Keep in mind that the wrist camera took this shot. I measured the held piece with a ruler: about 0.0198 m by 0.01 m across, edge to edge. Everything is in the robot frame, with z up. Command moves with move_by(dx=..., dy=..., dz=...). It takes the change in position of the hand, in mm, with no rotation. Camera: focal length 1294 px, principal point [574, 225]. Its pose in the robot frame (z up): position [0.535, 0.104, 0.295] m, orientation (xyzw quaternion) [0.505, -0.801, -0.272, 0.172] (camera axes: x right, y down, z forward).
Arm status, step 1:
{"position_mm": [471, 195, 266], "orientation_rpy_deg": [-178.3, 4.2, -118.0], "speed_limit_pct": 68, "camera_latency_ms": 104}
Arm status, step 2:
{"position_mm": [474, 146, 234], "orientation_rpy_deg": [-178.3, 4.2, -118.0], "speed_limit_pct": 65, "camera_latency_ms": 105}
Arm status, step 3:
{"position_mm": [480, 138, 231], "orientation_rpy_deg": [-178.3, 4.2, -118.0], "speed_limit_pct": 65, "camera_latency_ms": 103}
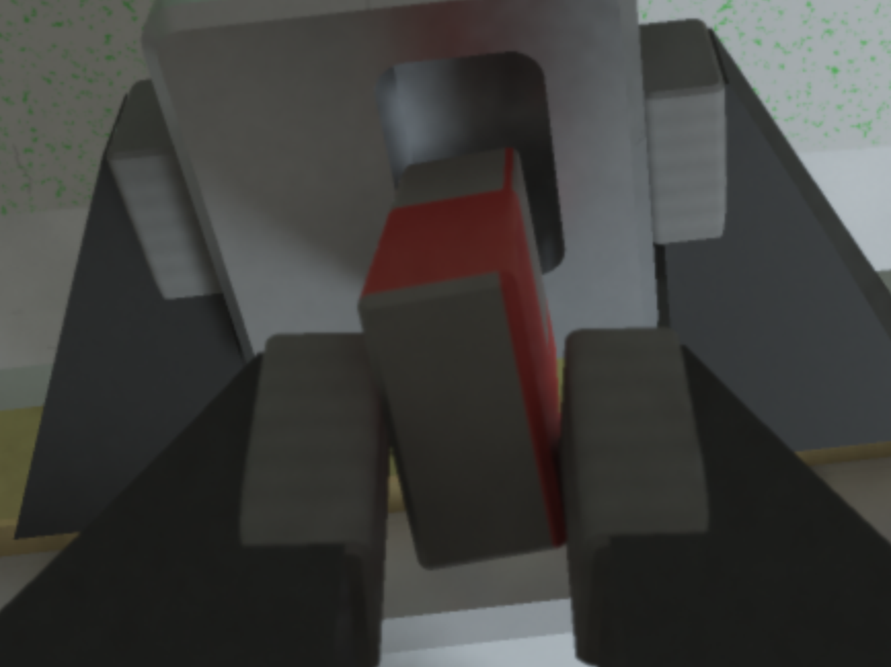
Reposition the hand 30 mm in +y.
move_by(dx=0, dy=30, dz=0)
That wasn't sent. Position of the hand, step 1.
[471, 195, 266]
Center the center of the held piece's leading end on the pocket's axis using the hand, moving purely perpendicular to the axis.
move_by(dx=6, dy=-2, dz=0)
